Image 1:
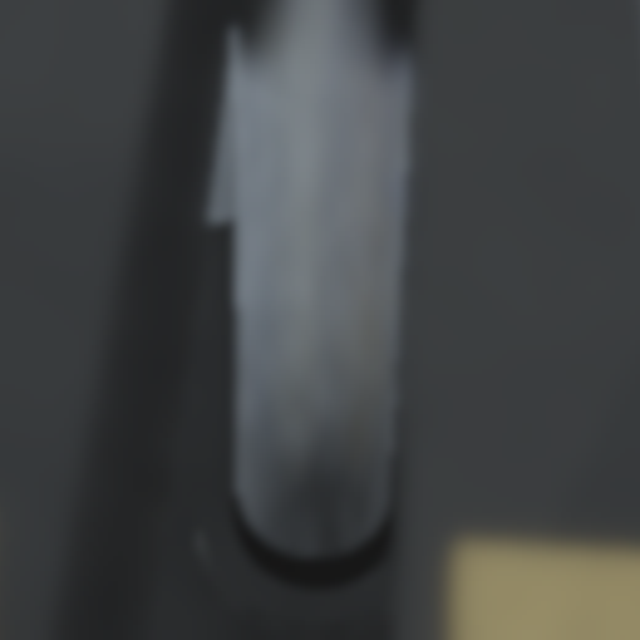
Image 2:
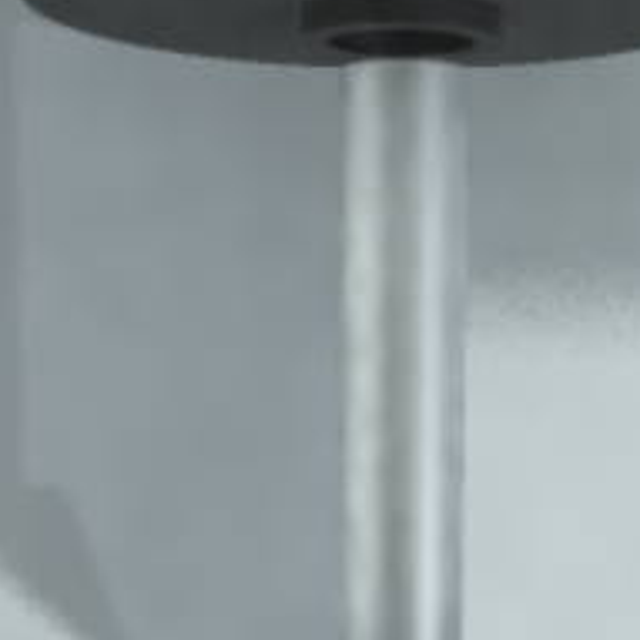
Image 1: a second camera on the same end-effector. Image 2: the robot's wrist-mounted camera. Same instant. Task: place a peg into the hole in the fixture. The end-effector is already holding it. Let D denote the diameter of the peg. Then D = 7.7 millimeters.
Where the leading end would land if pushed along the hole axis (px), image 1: (314, 502)

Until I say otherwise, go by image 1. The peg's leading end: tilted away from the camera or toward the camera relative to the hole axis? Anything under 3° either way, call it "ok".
ok
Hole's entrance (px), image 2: (401, 43)
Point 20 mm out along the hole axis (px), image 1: (323, 280)
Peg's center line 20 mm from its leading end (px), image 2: (401, 413)
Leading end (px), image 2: (403, 71)

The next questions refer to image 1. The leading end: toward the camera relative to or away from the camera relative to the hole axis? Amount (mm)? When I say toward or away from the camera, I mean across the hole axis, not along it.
Away, 0.3 mm
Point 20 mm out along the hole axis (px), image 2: (398, 387)
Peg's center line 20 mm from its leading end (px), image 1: (319, 254)
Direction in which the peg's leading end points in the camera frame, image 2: [0.01, -0.99, -0.12]
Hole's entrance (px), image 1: (317, 508)
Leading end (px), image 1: (315, 486)
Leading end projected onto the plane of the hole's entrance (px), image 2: (403, 44)
